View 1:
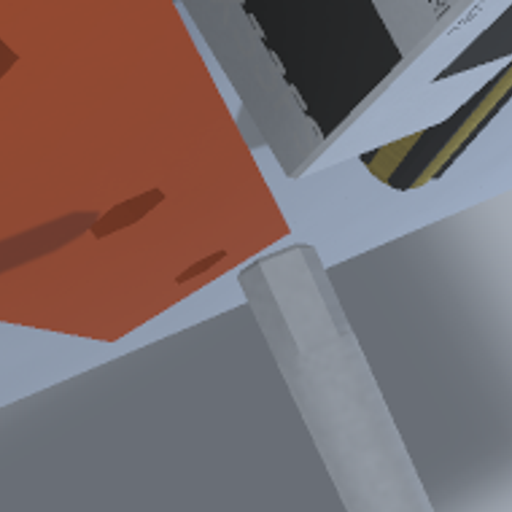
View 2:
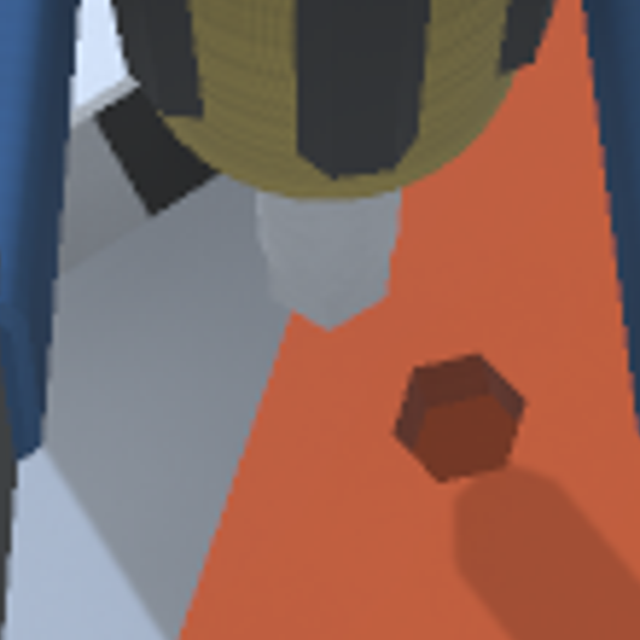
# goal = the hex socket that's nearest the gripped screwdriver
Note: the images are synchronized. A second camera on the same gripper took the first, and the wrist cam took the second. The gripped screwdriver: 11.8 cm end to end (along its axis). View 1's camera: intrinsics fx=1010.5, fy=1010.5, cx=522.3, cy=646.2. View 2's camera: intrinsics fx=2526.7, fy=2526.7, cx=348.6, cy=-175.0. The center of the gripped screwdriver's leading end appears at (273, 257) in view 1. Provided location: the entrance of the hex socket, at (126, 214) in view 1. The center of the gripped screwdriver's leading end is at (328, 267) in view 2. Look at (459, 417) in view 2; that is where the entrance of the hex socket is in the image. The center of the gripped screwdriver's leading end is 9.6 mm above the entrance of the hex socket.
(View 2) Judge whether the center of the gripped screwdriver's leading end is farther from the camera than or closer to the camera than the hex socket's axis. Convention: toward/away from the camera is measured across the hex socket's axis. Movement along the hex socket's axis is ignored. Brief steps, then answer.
View 2: tip at (328, 267), hex socket at (459, 417)
View 1: tip at (273, 257), hex socket at (126, 214)
Let g be the gap along the axis, d the offset away from view 2's camera, and s the offset to the right in view 2
s ≈ -4.9 mm
In view 2 it looks 11.9 mm out along the axis: 0.27 g + 0.96 d + 0.05 s = 11.9
In view 1 it looks 10.3 mm out along the axis: 0.97 g + 0.17 d + 0.16 s = 10.3
Solving: g = 9.7 mm, d = 9.9 mm
Answer: farther

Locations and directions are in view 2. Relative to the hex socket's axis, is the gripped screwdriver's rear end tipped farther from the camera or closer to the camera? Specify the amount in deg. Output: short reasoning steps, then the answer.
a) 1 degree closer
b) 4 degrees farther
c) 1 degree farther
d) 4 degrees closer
If it were straight, the gripped screwdriver would be seen about 20° from end-on
It's seen about 16° from end-on
Its rear end leans 20 - 16 = 4° closer to the camera, so its tip points farther from the camera
Answer: d

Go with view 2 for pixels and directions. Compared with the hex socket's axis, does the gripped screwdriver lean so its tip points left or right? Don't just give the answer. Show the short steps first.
Tip at (328, 267)
30 mm back along its center line: (328, 120)
If it were straight, that would be at (261, 101)
The difference has a component of 56.2 px right
At about 17.68 px/mm, that's 56.2 / 17.68 = 3.2 mm
Its rear end leans asin(3.2 / 30) = 6° that way, so its tip points left
Answer: left

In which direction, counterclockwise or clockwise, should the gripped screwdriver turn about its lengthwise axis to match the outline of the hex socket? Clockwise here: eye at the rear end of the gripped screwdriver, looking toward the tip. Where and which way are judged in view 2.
clockwise
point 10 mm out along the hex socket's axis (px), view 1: (187, 306)
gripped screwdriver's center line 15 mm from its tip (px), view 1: (336, 392)
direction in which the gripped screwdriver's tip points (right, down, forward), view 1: [-0.39, -0.88, -0.28]
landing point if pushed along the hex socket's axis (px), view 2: (345, 310)
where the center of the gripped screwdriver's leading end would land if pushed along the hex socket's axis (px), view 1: (220, 171)
